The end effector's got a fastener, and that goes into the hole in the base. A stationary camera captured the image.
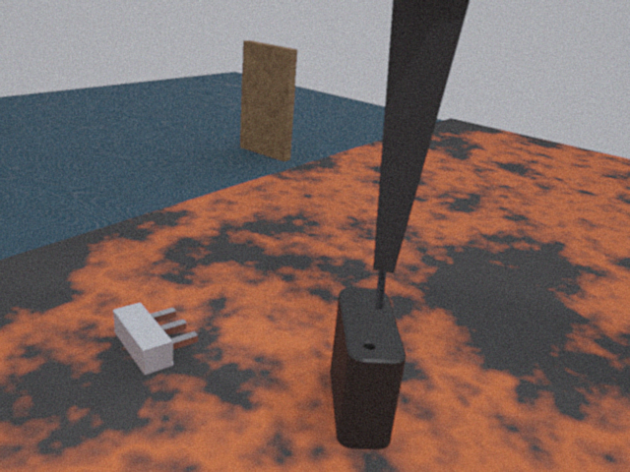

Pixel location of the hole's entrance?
[369, 345]
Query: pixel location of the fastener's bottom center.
[379, 308]
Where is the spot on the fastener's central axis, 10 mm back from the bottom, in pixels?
[381, 285]
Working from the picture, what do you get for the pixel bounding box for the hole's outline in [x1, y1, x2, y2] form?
[363, 342, 375, 349]
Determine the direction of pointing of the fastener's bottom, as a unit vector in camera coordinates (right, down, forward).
[-0.02, 0.87, 0.49]
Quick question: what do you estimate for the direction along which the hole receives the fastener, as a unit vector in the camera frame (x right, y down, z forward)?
[-0.08, 0.90, 0.42]
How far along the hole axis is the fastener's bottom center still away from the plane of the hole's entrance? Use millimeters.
17 mm
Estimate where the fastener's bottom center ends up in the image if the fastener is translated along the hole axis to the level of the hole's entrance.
[373, 346]
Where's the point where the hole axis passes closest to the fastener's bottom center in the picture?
[375, 307]
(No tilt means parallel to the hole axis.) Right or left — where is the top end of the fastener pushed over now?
It is pushed over to the left.
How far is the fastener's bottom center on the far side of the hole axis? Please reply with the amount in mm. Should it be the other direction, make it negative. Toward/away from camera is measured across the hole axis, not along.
0
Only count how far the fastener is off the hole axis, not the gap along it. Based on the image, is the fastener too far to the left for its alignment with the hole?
No
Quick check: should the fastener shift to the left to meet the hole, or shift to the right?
It should shift to the left.
